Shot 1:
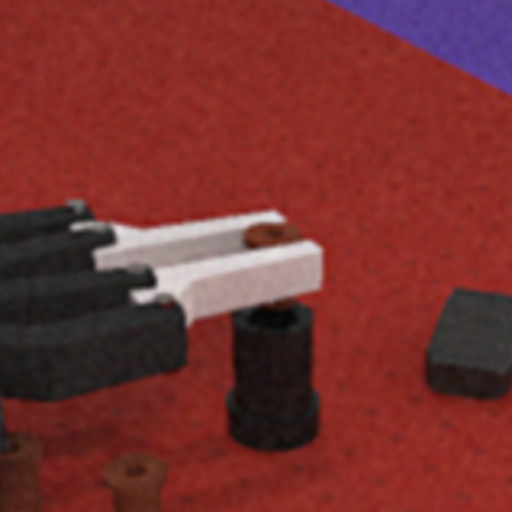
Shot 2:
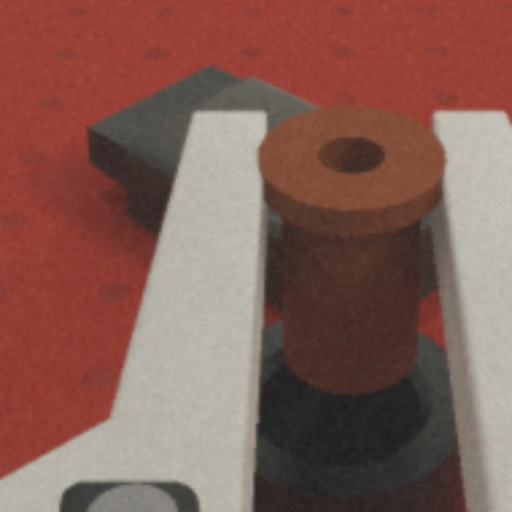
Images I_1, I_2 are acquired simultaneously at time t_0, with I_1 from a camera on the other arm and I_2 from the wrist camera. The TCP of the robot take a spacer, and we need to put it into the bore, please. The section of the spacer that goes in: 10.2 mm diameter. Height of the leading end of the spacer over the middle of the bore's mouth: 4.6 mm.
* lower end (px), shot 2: (350, 346)
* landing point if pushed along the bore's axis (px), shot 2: (350, 397)
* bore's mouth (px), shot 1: (272, 315)

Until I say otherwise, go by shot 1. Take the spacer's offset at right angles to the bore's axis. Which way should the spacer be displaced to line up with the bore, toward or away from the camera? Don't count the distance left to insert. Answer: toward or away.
away

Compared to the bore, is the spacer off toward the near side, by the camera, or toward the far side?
Toward the near side, 1 mm.
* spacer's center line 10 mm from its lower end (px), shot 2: (351, 232)
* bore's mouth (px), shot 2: (339, 396)
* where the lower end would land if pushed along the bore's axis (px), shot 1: (273, 316)
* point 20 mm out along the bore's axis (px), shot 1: (271, 236)
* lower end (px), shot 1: (273, 299)
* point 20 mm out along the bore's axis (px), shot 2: (340, 166)
